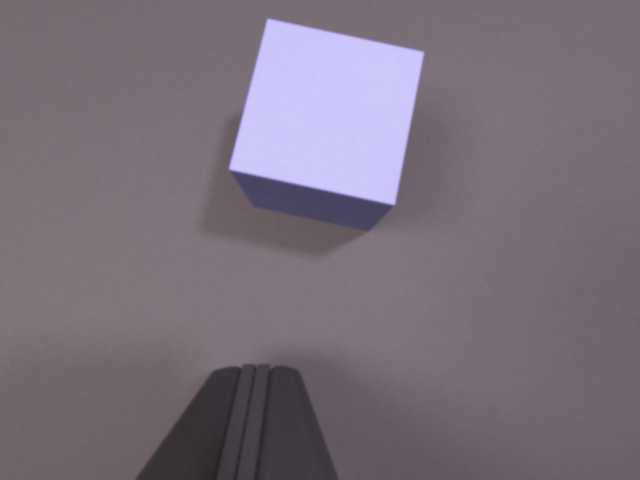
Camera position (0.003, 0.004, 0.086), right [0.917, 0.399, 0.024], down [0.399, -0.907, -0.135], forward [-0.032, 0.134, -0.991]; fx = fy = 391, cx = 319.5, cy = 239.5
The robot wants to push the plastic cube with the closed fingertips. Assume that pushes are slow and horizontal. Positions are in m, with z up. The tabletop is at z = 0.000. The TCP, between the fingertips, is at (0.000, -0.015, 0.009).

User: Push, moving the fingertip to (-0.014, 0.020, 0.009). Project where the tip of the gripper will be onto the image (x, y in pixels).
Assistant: (267, 185)

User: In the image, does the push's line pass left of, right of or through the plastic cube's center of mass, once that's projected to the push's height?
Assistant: Left of it

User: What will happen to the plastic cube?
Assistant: It slides, and turns clockwise by about 10° (seen from above).
